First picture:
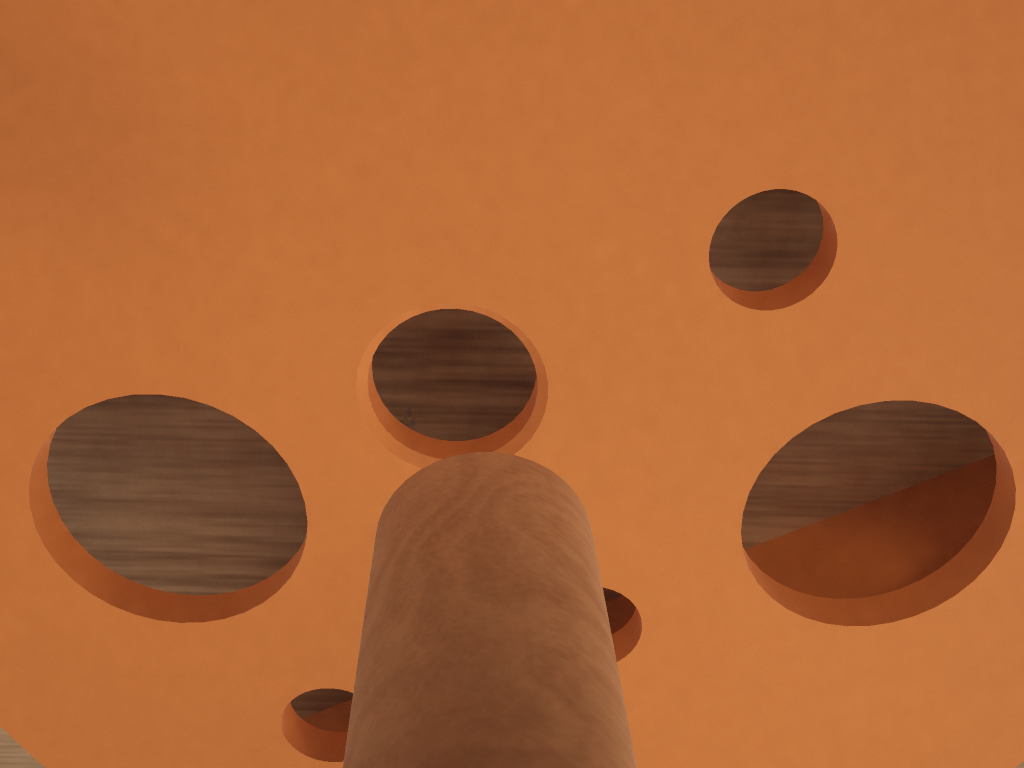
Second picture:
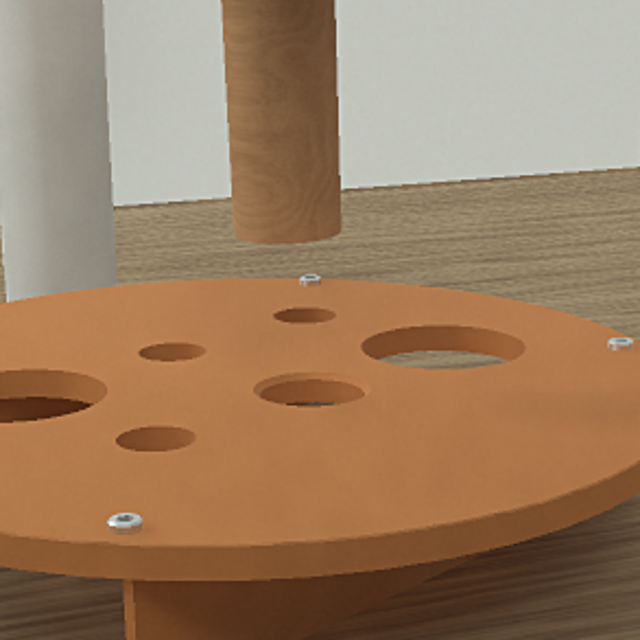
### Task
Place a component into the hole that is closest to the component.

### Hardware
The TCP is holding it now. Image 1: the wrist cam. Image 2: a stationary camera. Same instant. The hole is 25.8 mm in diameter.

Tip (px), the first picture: [484, 546]
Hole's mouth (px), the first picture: [452, 391]
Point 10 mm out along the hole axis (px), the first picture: [449, 424]
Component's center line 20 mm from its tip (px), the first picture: [487, 661]
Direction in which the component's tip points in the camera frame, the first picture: [-0.04, -0.44, 0.90]
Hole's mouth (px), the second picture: [312, 388]
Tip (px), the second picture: [287, 231]
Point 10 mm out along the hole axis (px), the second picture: [311, 348]
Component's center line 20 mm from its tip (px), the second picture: [284, 145]
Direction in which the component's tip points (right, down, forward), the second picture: [0.03, 0.92, 0.40]
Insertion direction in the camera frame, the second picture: [0.01, 0.93, 0.37]
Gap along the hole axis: 39.0 mm
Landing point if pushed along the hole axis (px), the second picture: [290, 391]
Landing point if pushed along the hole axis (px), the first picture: [488, 391]
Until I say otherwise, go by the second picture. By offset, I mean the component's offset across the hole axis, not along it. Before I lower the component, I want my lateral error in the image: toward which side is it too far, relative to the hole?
The left.
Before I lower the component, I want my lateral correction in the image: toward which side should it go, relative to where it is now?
The right.
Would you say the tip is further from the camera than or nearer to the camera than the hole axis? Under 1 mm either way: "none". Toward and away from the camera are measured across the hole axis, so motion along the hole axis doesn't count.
Nearer
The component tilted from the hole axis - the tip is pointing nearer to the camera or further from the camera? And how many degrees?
2° further
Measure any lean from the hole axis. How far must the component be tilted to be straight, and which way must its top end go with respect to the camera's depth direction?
2 degrees, top end away from the camera
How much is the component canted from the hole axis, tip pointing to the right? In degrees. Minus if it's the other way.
1
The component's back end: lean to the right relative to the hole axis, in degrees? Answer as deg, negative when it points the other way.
-1
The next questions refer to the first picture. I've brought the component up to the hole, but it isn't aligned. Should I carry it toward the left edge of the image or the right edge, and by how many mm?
The left edge, 5.5 mm
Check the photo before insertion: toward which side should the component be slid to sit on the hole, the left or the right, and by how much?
The left, 5.5 mm
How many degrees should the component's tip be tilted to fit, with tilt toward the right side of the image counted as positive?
2°
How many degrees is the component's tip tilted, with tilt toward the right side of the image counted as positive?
-2°
